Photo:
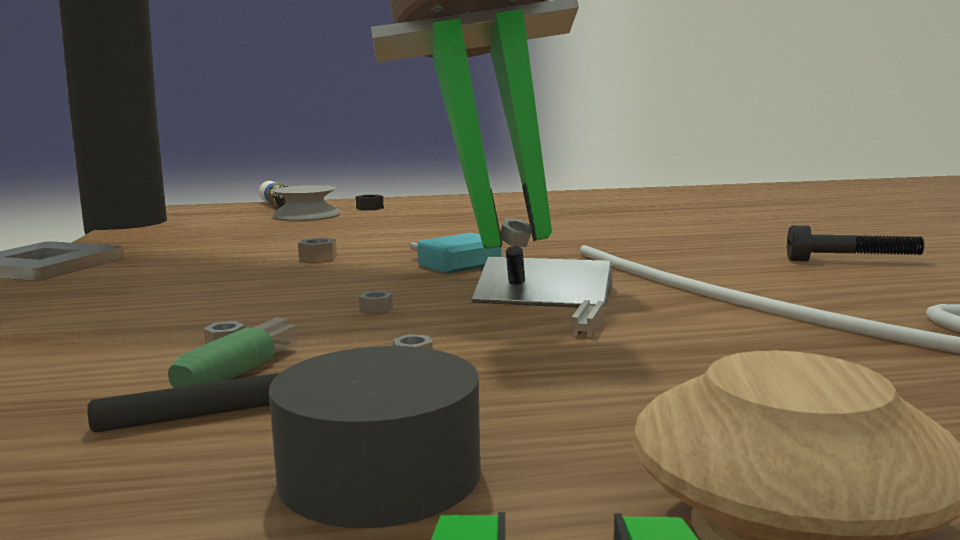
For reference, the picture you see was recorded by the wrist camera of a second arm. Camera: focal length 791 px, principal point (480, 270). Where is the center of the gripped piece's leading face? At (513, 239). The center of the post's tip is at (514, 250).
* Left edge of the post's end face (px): (505, 251)
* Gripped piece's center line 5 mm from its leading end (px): (516, 229)
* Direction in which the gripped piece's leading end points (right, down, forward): [-0.23, 0.84, 0.48]
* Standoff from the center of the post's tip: 6.3 mm
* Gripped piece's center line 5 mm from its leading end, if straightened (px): (512, 229)
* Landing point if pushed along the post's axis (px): (514, 251)

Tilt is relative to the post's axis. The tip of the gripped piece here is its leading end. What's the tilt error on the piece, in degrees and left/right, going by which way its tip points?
19° left

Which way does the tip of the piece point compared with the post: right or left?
Left

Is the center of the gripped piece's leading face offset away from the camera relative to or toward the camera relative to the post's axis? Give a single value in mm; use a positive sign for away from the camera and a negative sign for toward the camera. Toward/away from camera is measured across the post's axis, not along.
-1.2

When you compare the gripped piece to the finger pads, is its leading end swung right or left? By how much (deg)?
Left, 19°

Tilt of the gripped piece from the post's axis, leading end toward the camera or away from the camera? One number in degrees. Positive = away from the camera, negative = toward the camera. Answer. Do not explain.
-3
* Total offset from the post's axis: 1.2 mm
